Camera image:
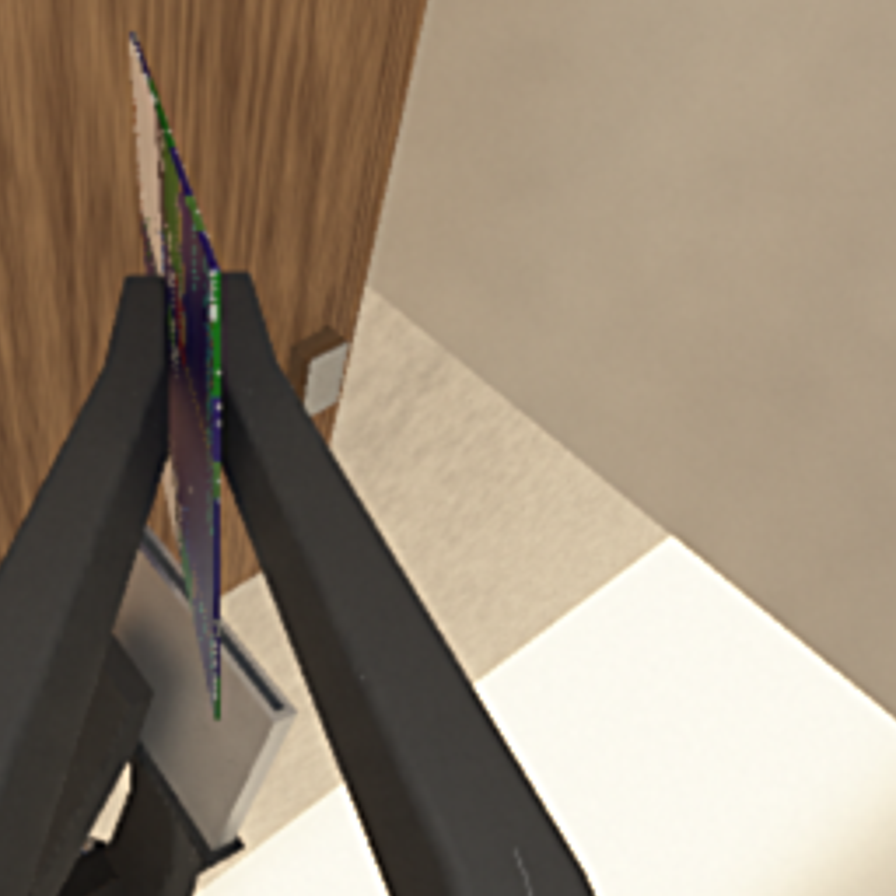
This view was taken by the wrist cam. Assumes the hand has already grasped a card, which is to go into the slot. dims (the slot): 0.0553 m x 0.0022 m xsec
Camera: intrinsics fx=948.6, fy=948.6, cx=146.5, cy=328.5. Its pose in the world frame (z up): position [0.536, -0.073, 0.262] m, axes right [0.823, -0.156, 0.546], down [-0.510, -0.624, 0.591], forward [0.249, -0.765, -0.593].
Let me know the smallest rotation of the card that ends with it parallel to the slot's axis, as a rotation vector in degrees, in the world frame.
[0, -2, -19]
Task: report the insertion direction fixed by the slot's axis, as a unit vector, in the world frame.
[-0.49, -0.87, 0.07]
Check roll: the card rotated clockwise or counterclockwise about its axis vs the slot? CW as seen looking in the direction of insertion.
Clockwise
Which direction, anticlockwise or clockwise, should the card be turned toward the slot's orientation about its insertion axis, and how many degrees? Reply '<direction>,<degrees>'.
anticlockwise,24
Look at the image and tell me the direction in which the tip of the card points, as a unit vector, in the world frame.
[-0.18, -0.98, 0.08]
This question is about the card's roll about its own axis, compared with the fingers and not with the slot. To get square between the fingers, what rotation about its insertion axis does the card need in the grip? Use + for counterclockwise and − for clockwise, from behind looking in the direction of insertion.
-10°
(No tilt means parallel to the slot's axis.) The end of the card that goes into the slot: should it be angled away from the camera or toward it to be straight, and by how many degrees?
Toward the camera, 14°
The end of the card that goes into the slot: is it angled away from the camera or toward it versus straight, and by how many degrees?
Away from the camera, 14°
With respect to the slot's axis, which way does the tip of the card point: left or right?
Right
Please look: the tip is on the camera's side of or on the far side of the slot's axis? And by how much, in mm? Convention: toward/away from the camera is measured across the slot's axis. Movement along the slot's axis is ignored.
Camera's side, 1 mm
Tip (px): [185, 571]
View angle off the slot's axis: 46°
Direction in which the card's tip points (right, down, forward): [0.05, 0.75, 0.66]
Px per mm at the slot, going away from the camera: 4.1
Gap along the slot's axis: 4 mm
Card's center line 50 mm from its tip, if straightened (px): [271, 331]
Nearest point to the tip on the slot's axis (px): [186, 569]
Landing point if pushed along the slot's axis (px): [180, 586]
